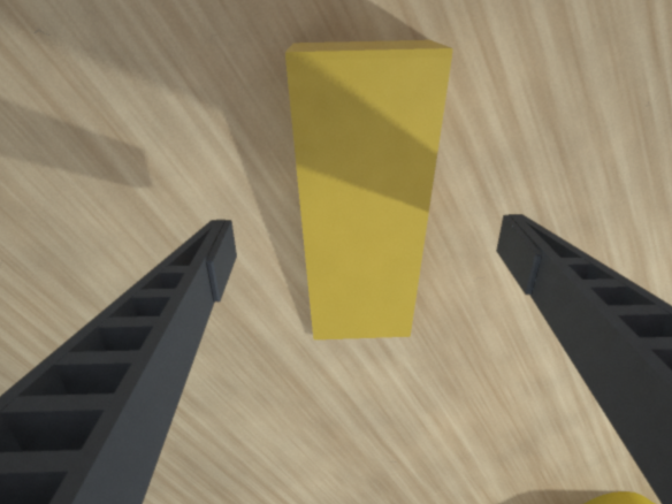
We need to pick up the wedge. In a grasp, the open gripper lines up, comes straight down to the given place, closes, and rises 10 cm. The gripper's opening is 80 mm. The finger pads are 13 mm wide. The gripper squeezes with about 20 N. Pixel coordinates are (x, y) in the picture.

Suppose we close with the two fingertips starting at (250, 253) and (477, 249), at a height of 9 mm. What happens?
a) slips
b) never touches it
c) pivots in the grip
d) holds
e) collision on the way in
d
